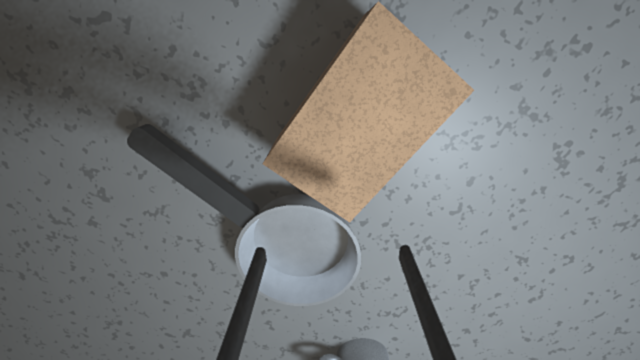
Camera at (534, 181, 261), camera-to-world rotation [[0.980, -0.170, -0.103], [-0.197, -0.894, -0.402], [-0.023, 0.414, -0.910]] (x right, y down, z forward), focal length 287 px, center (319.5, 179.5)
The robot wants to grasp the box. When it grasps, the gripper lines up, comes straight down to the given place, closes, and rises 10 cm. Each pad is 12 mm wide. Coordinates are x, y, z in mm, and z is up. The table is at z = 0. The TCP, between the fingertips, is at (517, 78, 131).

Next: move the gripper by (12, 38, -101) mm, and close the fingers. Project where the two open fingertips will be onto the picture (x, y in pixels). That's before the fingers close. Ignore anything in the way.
(291, 137) and (381, 134)

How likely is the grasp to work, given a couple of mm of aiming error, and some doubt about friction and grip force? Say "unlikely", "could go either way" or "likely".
unlikely

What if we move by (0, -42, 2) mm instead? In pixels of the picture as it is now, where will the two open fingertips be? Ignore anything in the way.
(284, 309) and (405, 308)

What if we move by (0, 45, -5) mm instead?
(244, 179) and (388, 176)

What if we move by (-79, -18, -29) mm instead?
(174, 263) and (277, 261)

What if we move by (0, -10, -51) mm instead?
(283, 219) and (383, 217)

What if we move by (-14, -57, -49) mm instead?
(281, 273) and (373, 271)

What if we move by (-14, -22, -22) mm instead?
(262, 261) and (372, 260)

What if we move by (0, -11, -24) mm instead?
(278, 244) and (391, 242)
